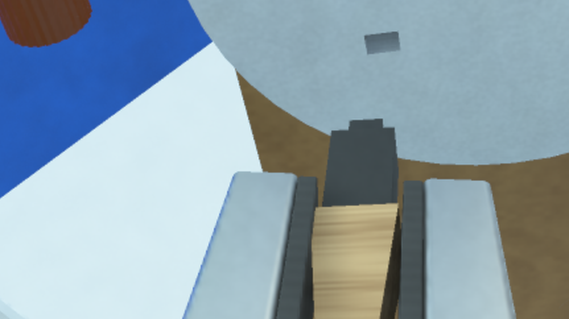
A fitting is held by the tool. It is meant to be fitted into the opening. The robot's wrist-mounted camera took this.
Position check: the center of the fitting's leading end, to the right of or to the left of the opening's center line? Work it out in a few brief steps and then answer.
Tip at (367, 128), opening at (382, 42)
Gap along the axis ≈ 17.5 mm
Pushed straight in, it lands at (365, 37)
Its miss has a component of 17.2 px to the left
Scale that way ≈ 7.99 px/mm
Offset = 17.2 / 7.99 = 2.2 mm
Answer: Left

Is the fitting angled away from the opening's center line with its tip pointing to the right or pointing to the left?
Right

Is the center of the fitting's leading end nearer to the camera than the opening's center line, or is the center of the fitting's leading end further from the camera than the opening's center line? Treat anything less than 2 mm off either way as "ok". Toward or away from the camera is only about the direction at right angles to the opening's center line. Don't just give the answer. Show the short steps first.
Tip at (367, 128), opening at (382, 42)
Gap along the axis ≈ 17.5 mm
Pushed straight in, it lands at (365, 37)
Its miss has a component of 6.3 px nearer to the camera
Scale that way ≈ 6.5 px/mm
Offset = 6.3 / 6.5 = 1.0 mm
Answer: ok

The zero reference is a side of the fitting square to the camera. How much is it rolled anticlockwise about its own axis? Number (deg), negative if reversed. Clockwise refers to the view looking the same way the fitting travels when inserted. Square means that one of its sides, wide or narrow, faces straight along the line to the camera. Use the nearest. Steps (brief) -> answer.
Across its tip, its midline runs from (350, 129) to (383, 127)
Square to the camera, that would run from (350, 126) to (383, 129)
So it's rolled about 9° anticlockwise
Answer: 9

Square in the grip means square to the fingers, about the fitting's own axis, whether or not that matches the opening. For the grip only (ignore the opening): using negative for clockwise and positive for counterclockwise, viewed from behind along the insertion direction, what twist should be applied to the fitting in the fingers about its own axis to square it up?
-6°

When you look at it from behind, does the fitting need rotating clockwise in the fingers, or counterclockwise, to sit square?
clockwise

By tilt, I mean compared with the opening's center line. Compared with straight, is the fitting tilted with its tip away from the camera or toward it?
It's tilted with its tip away from the camera.

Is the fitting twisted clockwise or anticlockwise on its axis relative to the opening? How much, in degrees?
2 degrees clockwise

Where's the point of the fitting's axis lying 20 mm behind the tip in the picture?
(358, 238)

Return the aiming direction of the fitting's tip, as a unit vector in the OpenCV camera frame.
[0.08, -0.61, 0.79]

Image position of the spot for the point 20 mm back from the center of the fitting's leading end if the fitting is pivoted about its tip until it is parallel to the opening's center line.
(369, 256)

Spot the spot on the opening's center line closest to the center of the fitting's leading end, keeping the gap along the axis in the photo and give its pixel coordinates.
(386, 133)

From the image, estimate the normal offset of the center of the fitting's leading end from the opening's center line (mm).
2.4

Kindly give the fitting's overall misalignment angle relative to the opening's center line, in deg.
8
